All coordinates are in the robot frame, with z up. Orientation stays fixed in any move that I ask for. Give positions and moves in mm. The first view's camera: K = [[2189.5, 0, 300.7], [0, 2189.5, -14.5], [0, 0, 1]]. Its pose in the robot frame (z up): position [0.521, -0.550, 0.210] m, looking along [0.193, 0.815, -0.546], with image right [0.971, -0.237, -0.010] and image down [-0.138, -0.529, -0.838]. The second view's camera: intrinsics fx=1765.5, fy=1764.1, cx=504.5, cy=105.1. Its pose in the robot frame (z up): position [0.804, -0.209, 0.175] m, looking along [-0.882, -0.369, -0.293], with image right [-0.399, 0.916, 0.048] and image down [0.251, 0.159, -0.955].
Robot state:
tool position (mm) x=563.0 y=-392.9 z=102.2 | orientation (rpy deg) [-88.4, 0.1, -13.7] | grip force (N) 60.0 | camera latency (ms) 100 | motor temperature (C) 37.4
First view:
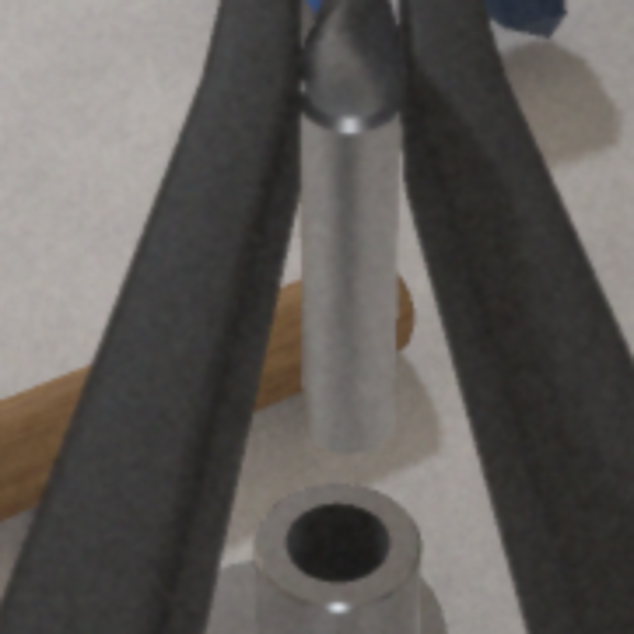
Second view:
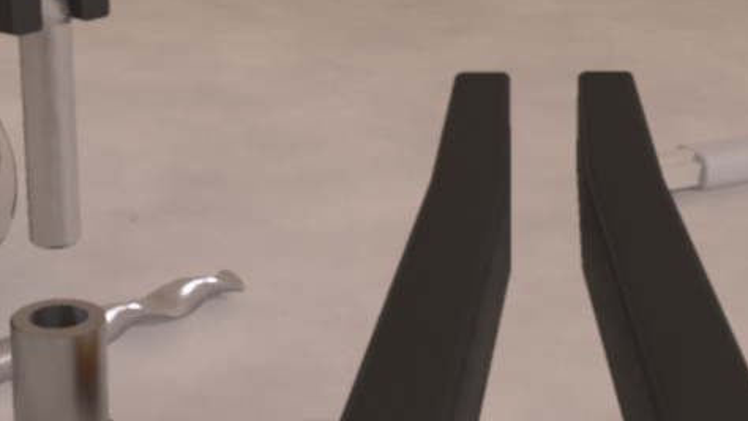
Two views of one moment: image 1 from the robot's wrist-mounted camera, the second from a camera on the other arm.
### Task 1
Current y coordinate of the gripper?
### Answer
-392.9
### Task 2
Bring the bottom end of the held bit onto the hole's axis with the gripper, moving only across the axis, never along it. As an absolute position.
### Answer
x=561.7 y=-393.8 z=102.2
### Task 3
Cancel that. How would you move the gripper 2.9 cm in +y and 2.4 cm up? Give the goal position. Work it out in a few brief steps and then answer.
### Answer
Now at x=563.0 y=-392.9 z=102.2
Move by x=0.0 y=29.0 z=24.0
x: 563.0 + 0.0 = 563.0
y: -392.9 + 29.0 = -363.9
z: 102.2 + 24.0 = 126.2
Answer: x=563.0 y=-363.9 z=126.2
